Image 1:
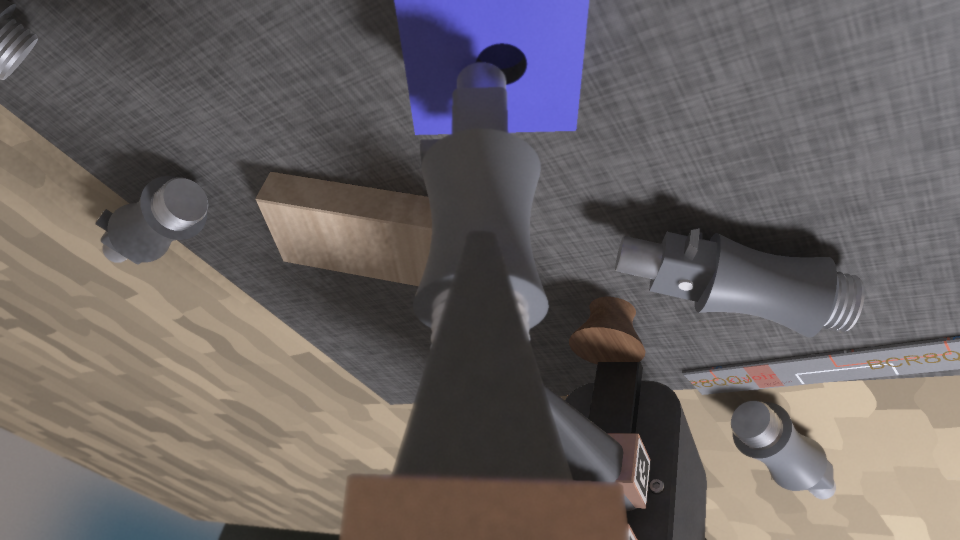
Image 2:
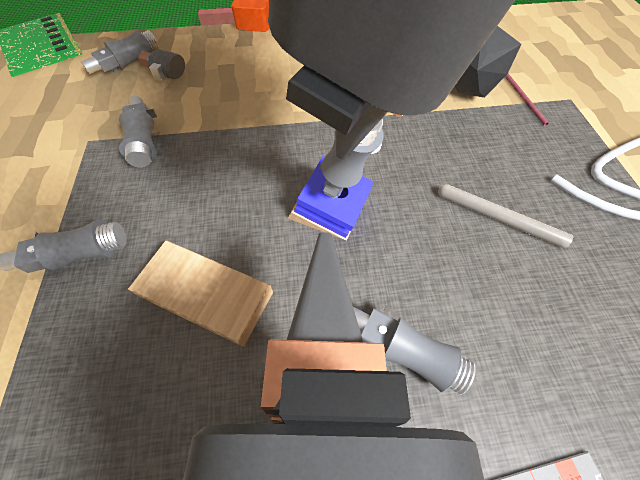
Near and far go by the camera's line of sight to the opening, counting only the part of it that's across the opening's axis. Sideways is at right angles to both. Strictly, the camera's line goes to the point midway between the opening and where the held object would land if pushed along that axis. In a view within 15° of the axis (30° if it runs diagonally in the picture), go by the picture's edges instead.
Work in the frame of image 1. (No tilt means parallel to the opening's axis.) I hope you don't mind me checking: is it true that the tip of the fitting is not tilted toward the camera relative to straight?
No

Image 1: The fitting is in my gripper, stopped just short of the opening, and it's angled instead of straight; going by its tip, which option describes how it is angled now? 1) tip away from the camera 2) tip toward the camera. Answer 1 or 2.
2

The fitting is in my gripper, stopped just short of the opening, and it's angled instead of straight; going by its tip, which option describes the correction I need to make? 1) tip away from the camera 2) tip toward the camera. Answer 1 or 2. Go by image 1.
1

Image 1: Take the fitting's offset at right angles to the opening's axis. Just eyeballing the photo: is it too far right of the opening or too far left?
It's too far left.

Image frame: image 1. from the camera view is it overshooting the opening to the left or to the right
to the left

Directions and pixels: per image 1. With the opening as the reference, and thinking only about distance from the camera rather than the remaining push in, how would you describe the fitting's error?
Further from the camera than the target
